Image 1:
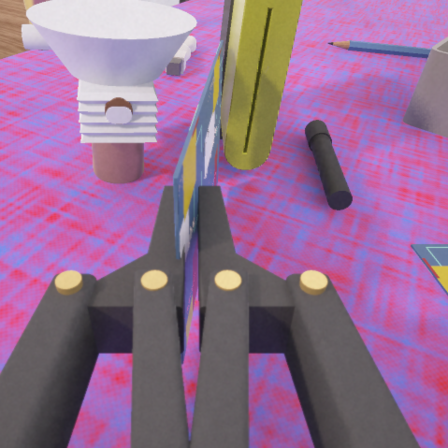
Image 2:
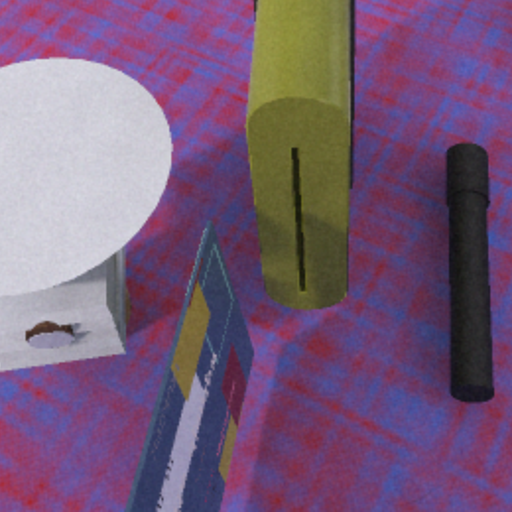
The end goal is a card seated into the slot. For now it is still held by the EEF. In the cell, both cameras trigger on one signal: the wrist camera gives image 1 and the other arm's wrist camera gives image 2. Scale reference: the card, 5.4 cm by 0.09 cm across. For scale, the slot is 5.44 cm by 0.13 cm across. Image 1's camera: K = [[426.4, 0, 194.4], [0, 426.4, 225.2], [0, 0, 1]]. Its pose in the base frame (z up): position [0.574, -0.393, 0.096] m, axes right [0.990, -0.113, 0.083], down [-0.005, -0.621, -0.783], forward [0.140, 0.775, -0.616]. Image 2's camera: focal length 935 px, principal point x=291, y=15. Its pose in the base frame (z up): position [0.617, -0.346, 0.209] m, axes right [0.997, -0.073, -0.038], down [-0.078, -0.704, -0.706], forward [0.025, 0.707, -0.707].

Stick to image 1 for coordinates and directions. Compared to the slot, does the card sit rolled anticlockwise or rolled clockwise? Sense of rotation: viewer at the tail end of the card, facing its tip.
anticlockwise
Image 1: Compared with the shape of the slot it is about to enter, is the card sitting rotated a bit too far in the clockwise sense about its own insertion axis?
No
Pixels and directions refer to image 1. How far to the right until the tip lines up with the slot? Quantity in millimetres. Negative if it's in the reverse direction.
+15.4
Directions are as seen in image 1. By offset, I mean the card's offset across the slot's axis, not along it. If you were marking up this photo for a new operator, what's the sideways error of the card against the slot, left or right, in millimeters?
Left, 15.4 mm
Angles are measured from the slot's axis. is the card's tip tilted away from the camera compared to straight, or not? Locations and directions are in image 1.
yes
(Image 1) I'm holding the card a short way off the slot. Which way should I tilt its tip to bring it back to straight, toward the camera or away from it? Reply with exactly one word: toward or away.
toward
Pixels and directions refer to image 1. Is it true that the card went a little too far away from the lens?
Yes
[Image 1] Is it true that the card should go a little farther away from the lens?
No
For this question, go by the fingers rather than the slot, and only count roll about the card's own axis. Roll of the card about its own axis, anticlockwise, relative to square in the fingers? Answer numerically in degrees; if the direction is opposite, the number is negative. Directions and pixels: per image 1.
0
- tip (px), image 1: x=219, y=118
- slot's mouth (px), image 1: x=256, y=88
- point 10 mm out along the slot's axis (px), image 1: x=259, y=99
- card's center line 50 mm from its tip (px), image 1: x=201, y=193
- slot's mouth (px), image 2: x=299, y=228
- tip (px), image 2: x=233, y=291
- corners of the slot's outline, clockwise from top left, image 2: x=291, y=152, x=298, y=152, x=305, y=291, x=299, y=291
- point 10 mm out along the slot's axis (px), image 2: x=297, y=271
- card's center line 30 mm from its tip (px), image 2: x=197, y=439
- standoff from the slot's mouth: 10.3 mm
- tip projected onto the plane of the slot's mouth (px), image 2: x=237, y=247
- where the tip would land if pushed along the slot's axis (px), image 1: x=218, y=106
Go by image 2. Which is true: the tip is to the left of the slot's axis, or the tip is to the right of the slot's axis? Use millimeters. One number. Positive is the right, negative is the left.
-12.7
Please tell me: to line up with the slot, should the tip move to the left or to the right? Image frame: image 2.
right
